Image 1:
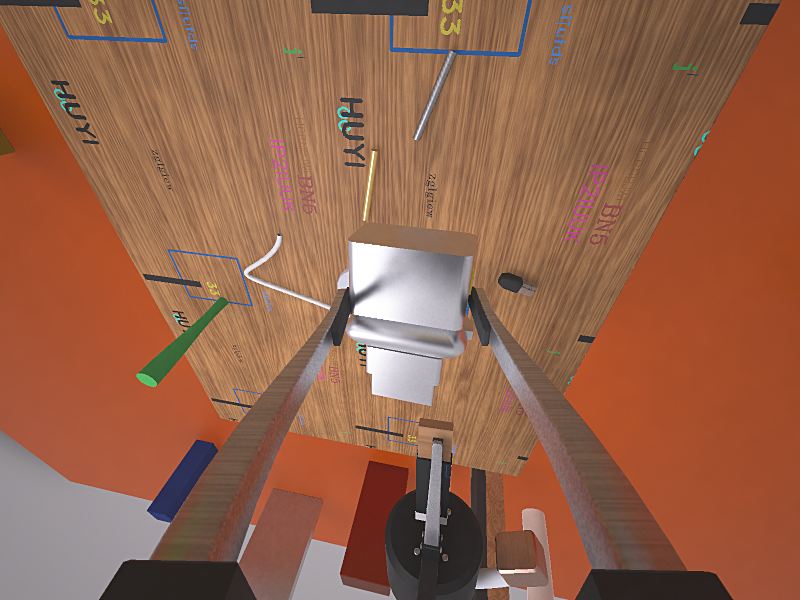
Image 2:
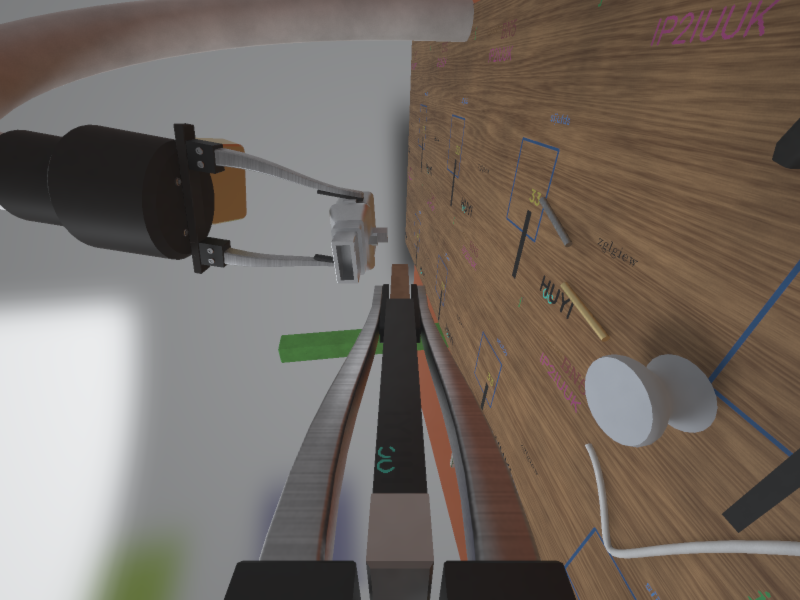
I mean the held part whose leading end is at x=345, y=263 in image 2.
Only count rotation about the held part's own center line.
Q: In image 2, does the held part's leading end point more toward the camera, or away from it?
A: Toward
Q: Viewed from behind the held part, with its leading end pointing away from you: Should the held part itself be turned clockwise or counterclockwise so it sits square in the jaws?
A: Counterclockwise
